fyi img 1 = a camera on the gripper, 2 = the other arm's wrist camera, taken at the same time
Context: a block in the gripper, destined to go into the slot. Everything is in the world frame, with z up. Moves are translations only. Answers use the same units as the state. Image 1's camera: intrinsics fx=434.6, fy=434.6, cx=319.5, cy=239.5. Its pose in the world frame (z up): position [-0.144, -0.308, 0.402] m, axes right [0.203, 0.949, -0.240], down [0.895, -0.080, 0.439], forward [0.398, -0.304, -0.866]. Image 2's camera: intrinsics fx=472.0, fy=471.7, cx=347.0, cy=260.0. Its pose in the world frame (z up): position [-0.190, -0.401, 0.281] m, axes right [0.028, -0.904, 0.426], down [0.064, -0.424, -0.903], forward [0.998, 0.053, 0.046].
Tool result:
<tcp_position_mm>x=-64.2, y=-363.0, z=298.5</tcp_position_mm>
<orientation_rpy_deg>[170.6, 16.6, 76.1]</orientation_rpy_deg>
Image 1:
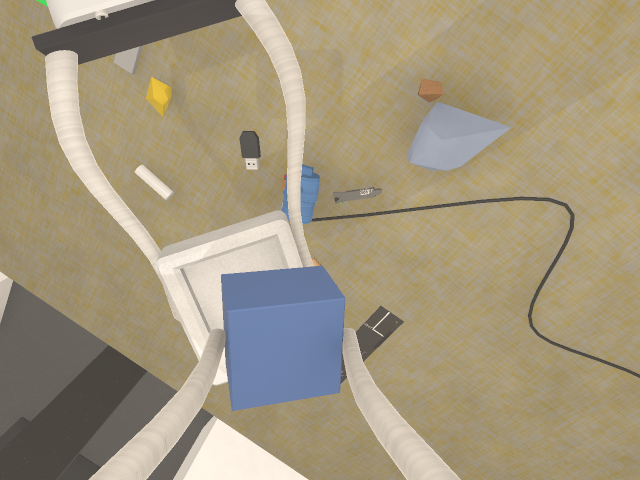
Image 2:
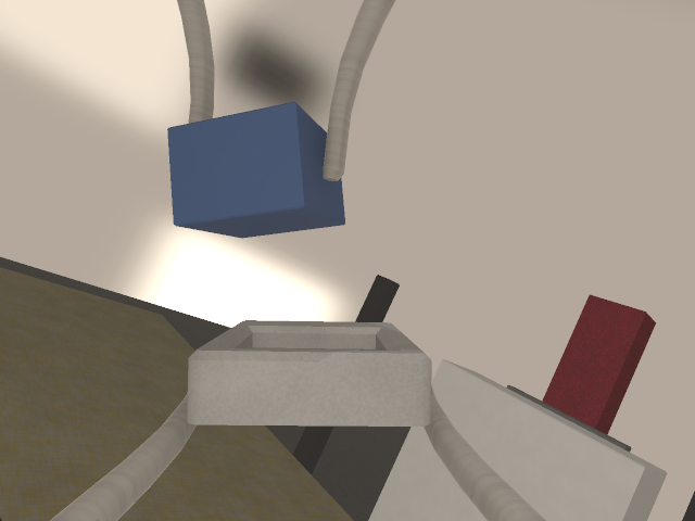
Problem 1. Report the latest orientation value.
[170.6, 16.6, 76.1]
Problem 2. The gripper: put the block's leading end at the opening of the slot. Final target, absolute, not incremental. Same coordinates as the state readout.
x=-57.6, y=-386.3, z=276.2
